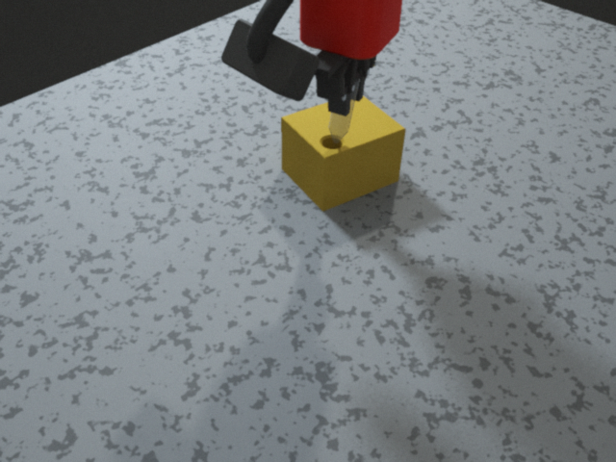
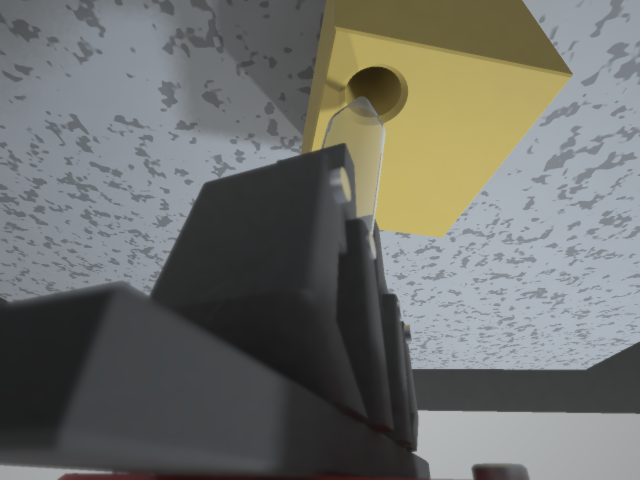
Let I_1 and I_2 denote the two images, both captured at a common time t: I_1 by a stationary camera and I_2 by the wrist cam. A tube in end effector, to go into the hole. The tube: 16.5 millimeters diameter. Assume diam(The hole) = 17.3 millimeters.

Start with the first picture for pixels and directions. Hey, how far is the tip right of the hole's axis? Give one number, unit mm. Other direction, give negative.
3.1

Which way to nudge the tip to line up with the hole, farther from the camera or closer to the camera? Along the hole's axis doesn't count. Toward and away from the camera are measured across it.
farther

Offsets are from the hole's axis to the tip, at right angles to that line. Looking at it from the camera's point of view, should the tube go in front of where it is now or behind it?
behind

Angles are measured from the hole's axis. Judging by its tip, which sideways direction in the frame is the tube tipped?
Left

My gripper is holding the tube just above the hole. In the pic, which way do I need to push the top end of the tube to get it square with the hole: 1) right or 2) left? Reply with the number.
2

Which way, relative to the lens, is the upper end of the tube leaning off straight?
Toward the lens

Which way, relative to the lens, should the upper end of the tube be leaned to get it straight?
Away from the lens
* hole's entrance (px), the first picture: x=332, y=141
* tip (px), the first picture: x=335, y=141
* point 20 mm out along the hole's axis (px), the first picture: x=333, y=121
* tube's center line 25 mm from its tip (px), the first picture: x=340, y=118
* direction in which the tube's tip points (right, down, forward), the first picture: [-0.12, 0.64, 0.76]
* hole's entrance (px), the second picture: x=373, y=97
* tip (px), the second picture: x=362, y=102
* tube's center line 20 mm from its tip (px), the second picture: x=353, y=145
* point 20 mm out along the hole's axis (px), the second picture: x=377, y=140
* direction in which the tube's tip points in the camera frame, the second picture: [0.19, -0.80, 0.57]
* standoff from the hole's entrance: 1.5 mm
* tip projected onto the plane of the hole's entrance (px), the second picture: x=361, y=99
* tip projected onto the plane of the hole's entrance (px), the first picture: x=335, y=143

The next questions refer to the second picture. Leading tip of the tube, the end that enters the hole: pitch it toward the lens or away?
Toward the lens

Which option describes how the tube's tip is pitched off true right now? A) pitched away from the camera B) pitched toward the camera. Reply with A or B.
A
